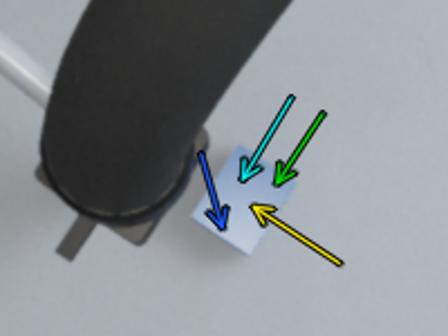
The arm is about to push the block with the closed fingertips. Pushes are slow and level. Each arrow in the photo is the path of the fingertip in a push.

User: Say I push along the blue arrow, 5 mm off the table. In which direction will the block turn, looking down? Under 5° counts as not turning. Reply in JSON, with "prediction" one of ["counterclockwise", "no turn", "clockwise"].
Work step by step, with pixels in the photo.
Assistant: The push goes from (200, 153) to (222, 227).
In the photo, it goes mostly down.
The center of mass is at (244, 200).
The push's line passes left of the center of mass.
Pushing down, left of the center of mass, turns it counterclockwise.
Answer: {"prediction": "counterclockwise"}
